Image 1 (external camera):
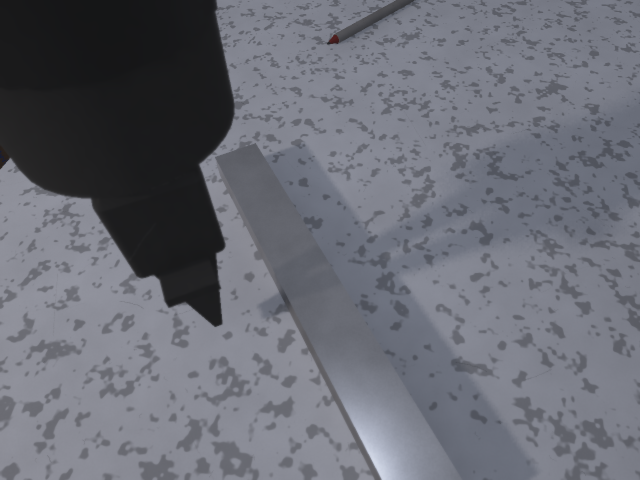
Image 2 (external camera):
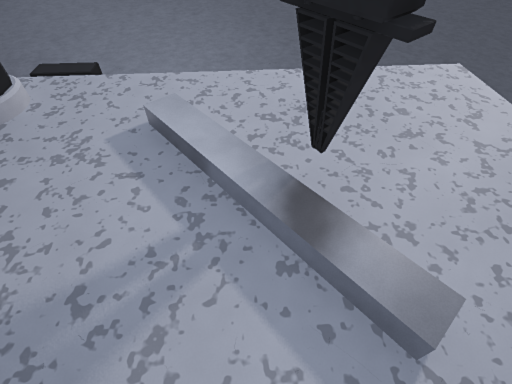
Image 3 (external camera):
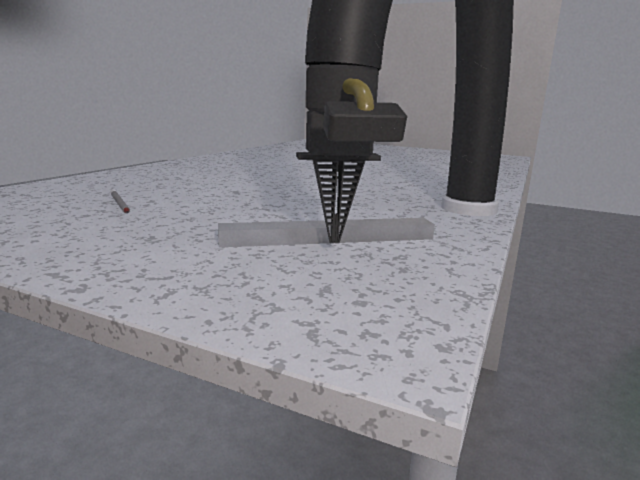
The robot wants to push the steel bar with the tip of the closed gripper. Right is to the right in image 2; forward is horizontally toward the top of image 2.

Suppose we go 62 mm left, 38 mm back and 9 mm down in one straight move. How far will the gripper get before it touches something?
About 40 mm
